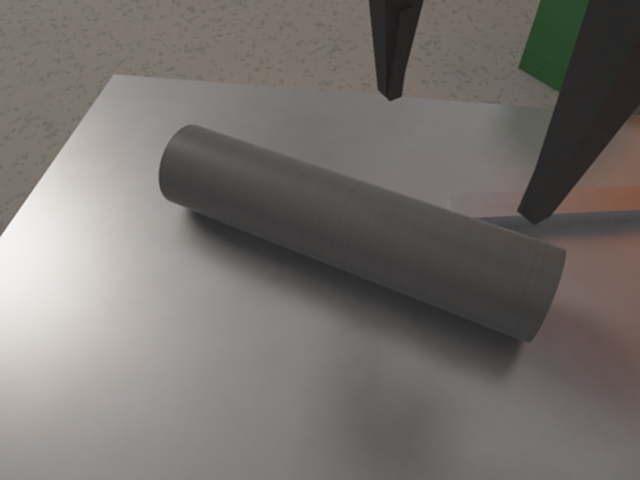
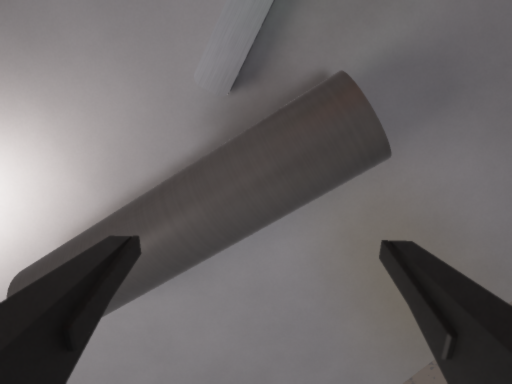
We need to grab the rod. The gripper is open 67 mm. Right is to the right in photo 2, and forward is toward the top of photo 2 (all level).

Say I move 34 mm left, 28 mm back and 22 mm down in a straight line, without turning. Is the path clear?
Yes
